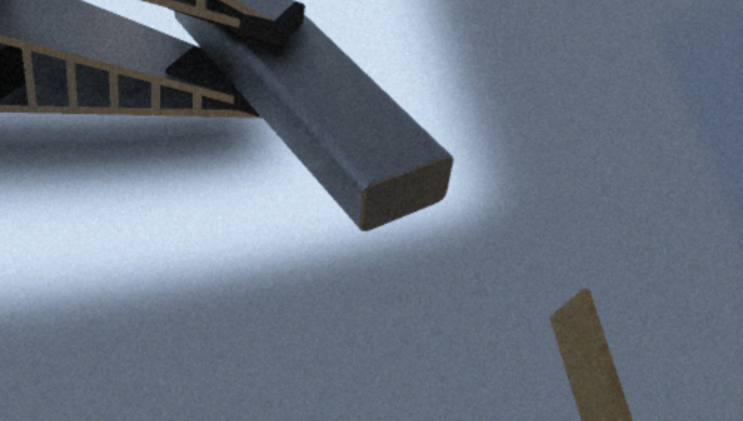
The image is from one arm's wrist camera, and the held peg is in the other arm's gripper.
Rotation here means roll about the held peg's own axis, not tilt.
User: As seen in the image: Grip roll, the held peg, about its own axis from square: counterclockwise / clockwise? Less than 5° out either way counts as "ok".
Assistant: counterclockwise
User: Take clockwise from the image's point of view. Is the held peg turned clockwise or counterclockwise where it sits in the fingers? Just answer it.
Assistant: counterclockwise
